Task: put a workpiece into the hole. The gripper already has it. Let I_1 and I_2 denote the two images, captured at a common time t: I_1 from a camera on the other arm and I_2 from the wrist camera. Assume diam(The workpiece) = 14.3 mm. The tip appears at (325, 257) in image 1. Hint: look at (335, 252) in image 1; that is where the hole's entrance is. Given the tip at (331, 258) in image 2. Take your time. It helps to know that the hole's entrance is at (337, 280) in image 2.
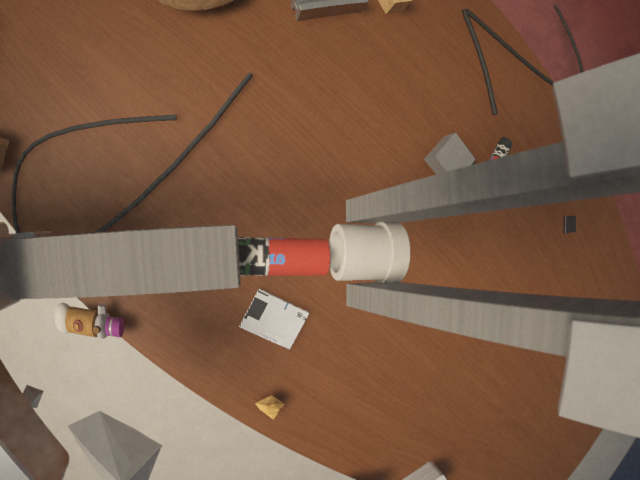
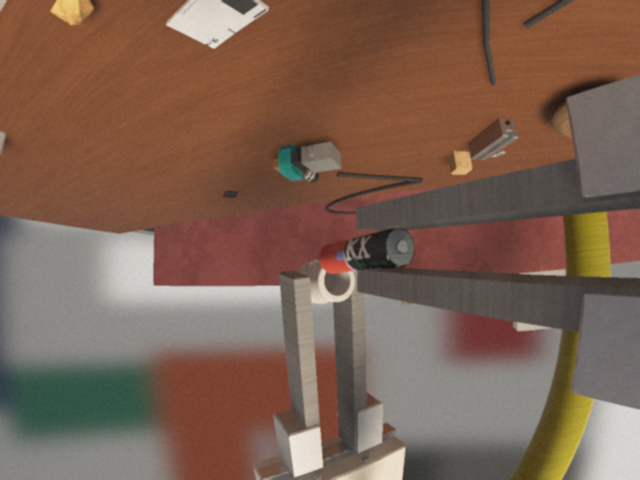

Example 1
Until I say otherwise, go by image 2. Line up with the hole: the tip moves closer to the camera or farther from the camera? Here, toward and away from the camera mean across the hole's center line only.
Farther
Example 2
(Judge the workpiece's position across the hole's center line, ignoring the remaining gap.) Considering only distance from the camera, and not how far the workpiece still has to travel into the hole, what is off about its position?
It is too close to the camera
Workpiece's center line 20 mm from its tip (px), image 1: (274, 256)
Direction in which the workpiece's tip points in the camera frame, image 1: [0.97, 0.02, 0.25]
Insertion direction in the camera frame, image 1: [0.97, 0.02, 0.25]
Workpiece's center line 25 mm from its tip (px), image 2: (361, 253)
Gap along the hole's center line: 0.7 mm
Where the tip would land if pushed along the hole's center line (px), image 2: (331, 258)
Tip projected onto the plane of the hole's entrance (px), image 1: (327, 257)
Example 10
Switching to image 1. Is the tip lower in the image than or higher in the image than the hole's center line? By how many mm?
1.9 mm lower
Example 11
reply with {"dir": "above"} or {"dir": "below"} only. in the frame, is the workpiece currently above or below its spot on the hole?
{"dir": "below"}
